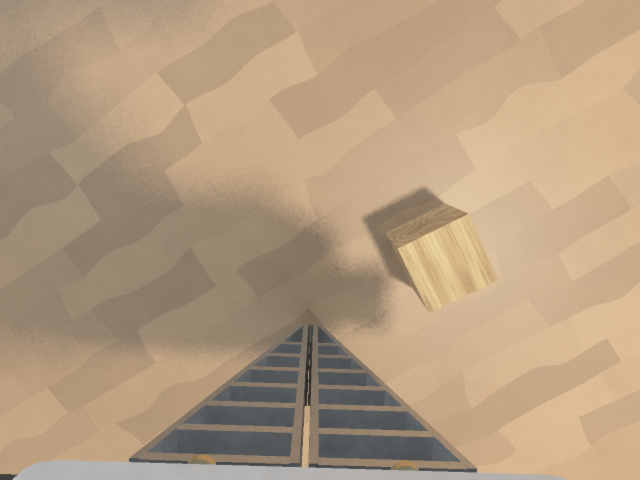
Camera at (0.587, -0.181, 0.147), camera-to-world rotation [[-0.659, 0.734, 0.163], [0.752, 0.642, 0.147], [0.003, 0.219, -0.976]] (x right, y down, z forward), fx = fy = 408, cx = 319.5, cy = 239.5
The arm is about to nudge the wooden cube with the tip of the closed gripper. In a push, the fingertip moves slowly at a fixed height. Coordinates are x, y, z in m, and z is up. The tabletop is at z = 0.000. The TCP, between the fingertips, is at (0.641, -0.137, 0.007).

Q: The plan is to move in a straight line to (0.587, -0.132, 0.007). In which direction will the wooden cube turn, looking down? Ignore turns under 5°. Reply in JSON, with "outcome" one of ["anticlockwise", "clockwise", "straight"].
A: {"outcome": "clockwise"}

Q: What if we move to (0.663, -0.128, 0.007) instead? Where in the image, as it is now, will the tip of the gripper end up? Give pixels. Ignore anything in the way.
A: (290, 394)

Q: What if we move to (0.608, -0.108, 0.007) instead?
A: (430, 326)
